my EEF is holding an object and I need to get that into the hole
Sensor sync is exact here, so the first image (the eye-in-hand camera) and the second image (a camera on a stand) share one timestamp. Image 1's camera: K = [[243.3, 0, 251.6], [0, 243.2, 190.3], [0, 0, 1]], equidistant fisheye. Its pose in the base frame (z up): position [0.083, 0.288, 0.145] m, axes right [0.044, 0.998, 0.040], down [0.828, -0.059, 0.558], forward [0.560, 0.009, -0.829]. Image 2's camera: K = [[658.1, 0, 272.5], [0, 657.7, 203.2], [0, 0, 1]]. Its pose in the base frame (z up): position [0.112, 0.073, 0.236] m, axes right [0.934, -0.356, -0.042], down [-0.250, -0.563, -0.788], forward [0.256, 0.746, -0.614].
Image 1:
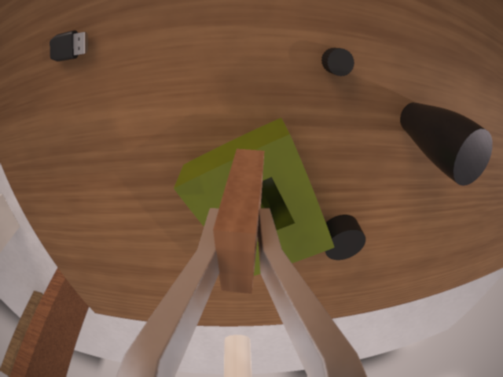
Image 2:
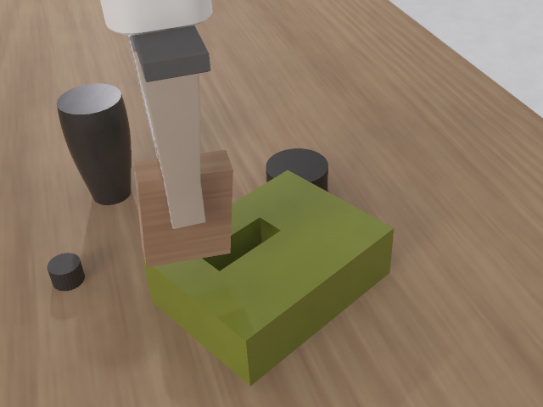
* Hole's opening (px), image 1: x=273, y=206
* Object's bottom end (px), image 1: x=249, y=183
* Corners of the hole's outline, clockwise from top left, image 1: x=247, y=187, x=271, y=176, x=295, y=223, x=274, y=231
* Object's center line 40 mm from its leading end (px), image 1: x=238, y=248
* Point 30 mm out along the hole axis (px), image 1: x=279, y=242
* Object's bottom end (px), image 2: x=186, y=250
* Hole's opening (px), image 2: x=240, y=243
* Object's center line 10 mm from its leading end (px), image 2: x=185, y=234
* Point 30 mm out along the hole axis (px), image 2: x=235, y=192
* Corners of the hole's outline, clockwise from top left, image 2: x=198, y=256, x=259, y=217, x=280, y=230, x=219, y=271
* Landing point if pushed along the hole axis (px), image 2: x=190, y=277
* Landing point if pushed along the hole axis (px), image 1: x=248, y=166
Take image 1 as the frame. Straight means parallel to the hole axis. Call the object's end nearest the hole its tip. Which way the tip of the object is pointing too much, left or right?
It points too much to the right.
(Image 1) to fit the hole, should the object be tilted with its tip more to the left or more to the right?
left
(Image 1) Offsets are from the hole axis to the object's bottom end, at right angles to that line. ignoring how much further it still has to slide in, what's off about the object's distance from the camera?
it's too close
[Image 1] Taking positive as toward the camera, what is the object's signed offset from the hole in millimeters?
+29.2 mm
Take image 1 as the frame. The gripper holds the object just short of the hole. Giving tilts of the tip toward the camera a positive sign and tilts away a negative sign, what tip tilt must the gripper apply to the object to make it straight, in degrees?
-3°
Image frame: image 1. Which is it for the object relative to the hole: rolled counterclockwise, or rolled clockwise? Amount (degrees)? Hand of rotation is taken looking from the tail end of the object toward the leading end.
Clockwise, 28°
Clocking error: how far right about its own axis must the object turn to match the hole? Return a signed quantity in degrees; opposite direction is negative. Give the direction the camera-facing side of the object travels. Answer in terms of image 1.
-28
